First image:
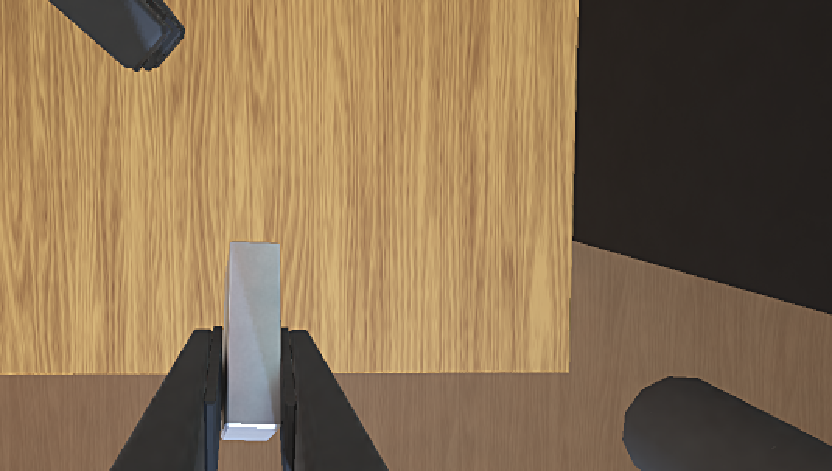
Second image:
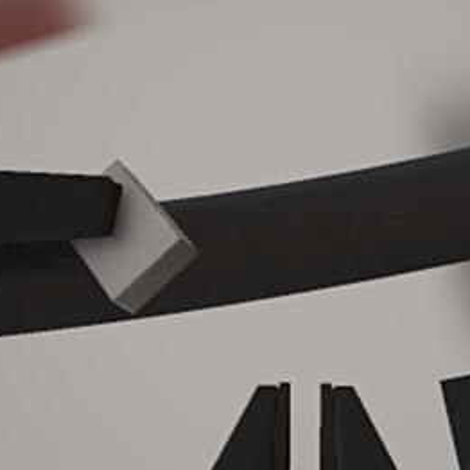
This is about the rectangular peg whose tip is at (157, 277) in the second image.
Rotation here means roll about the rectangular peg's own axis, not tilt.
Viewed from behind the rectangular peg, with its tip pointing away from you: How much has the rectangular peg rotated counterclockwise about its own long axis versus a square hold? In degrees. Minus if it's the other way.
-4.5

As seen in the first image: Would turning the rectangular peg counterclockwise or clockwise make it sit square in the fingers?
Counterclockwise

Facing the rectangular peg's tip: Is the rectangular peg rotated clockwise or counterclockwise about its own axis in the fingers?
Counterclockwise
